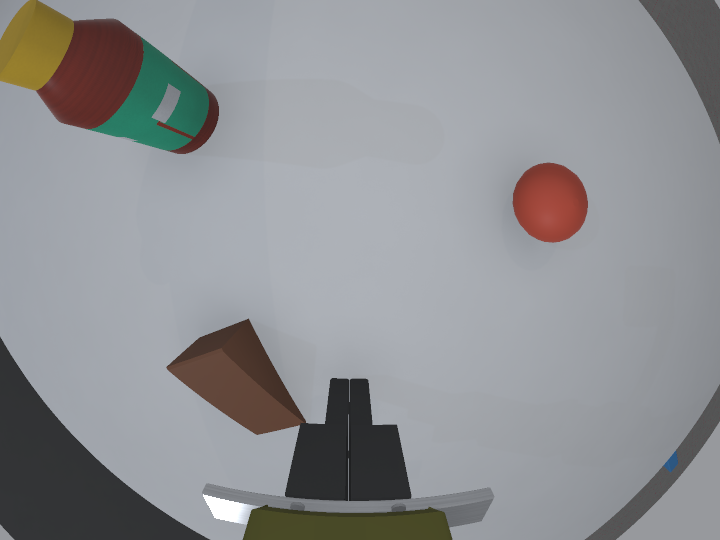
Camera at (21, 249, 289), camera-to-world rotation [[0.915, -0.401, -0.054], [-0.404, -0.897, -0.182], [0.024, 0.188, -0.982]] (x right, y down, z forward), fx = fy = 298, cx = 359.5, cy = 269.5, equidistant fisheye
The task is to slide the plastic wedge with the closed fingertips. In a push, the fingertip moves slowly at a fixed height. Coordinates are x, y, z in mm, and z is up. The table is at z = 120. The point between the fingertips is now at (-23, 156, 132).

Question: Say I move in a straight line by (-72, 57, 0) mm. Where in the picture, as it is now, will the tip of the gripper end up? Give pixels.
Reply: (208, 348)

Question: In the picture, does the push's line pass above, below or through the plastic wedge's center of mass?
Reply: Above it

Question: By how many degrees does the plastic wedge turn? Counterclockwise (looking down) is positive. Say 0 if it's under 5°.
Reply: 33
